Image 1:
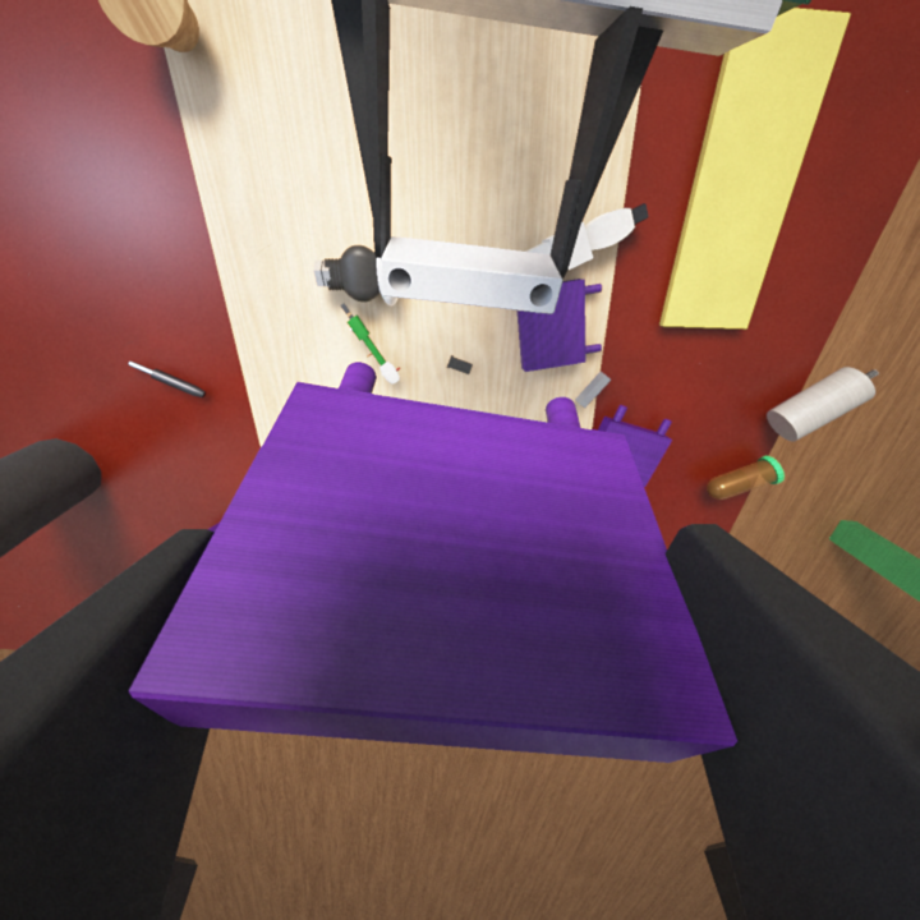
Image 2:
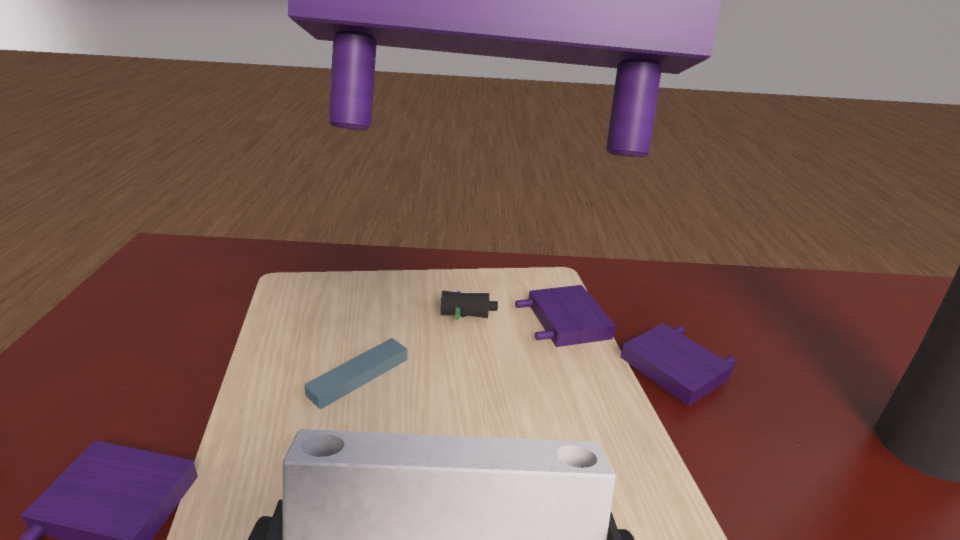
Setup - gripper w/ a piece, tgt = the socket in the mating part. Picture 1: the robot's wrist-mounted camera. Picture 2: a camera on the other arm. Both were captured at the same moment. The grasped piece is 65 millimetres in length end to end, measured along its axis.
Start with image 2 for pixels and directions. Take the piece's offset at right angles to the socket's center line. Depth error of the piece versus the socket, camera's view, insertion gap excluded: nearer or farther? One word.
farther

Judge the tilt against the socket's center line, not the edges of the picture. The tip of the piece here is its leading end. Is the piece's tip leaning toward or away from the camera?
It's leaning toward the camera.

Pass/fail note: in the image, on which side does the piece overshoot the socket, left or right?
Right

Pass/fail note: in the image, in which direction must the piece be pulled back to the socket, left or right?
Left
